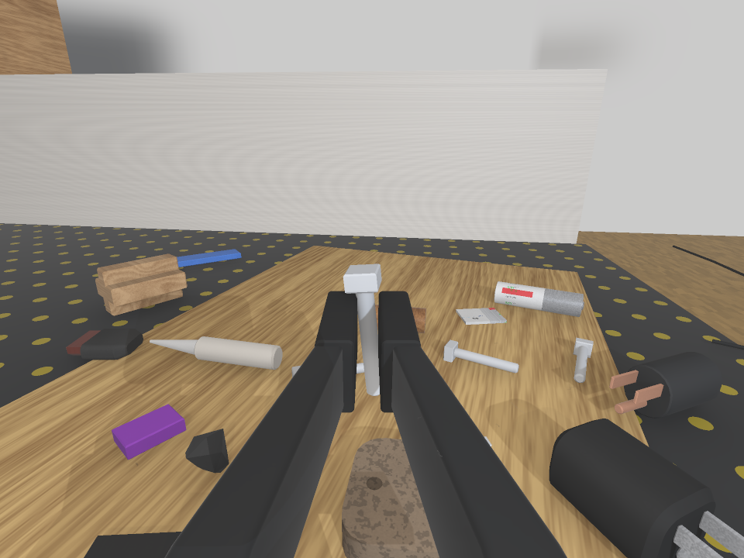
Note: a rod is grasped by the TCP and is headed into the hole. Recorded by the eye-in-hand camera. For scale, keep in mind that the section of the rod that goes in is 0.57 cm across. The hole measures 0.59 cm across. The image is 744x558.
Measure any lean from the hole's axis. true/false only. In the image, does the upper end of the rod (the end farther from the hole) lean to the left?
true
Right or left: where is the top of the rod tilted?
left
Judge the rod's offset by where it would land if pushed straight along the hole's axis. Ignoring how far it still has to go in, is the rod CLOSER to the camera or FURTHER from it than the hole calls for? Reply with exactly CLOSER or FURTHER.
FURTHER
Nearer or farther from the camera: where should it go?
nearer
